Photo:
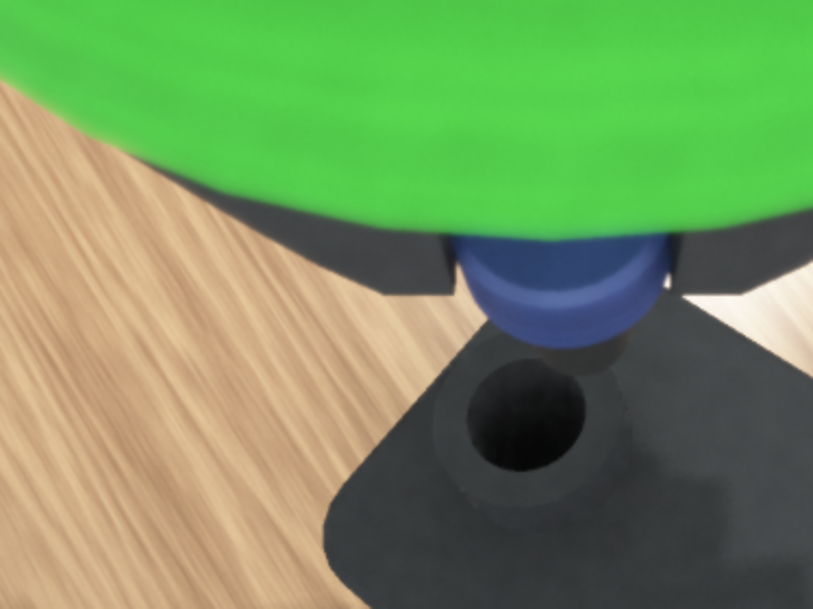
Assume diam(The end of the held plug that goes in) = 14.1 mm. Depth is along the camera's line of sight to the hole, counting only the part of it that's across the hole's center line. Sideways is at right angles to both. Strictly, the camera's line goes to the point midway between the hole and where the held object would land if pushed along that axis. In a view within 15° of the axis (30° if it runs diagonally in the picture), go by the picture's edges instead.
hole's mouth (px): (525, 413)
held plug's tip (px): (580, 329)
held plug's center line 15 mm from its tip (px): (570, 272)
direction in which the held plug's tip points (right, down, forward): [0.07, 0.41, 0.91]
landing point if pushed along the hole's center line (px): (603, 387)
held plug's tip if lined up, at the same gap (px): (496, 358)
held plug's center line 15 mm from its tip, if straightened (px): (554, 260)
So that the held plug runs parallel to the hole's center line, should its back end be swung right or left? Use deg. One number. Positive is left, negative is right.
+3.6
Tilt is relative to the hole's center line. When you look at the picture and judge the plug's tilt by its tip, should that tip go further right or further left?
The tip should go further right.
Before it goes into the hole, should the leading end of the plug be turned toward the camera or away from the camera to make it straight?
toward
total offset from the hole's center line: 10 mm
